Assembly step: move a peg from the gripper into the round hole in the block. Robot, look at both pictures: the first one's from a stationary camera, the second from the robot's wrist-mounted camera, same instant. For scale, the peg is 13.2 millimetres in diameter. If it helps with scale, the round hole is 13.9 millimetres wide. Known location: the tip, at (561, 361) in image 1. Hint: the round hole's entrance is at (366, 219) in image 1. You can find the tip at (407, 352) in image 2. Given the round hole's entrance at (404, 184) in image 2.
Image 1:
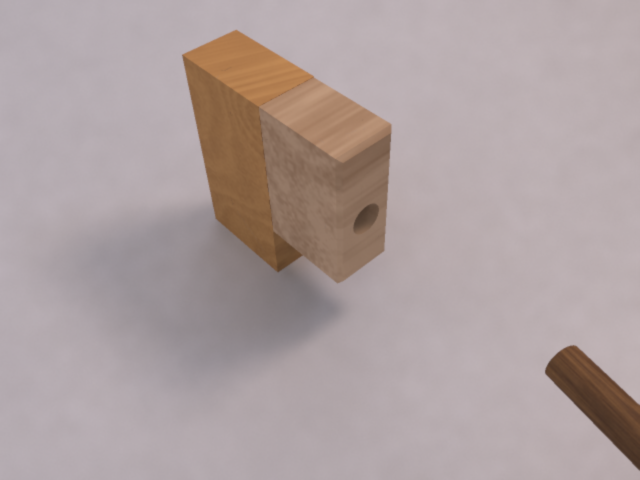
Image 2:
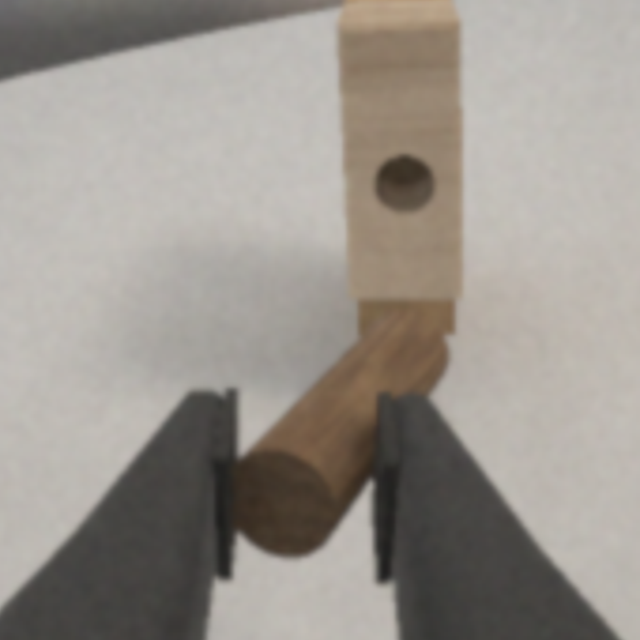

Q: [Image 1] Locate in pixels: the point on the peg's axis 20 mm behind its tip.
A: (609, 407)
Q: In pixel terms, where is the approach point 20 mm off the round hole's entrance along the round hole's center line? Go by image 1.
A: (404, 247)
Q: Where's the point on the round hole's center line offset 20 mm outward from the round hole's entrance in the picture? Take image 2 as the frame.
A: (404, 211)
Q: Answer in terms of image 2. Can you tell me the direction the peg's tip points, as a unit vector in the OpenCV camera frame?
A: [0.38, -0.33, 0.86]
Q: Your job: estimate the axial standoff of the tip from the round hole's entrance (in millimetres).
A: 87.0
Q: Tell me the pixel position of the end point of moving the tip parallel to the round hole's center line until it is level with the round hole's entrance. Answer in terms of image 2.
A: (406, 187)
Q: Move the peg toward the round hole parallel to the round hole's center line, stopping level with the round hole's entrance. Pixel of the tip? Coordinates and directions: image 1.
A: (367, 219)
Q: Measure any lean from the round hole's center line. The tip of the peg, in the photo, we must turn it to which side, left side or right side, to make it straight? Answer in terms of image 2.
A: left
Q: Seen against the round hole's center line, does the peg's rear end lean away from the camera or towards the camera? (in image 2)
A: towards
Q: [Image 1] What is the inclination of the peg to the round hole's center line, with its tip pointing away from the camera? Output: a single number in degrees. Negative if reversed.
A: 14
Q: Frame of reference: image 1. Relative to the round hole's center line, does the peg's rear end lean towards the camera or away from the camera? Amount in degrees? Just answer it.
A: 14 degrees towards
